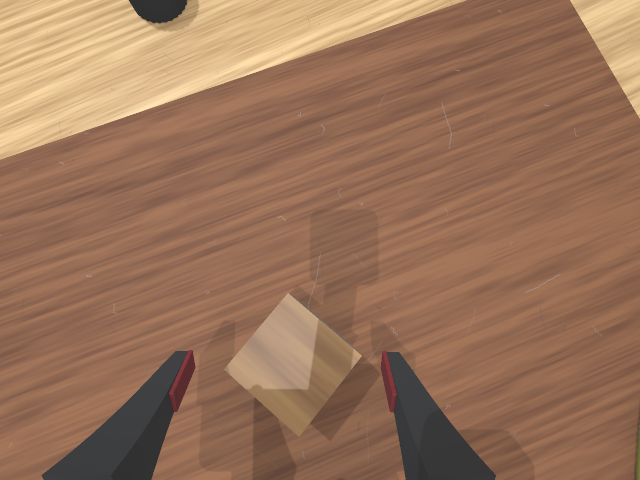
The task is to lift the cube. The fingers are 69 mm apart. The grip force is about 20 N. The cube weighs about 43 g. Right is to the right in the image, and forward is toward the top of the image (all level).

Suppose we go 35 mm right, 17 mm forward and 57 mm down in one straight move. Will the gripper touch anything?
Yes.
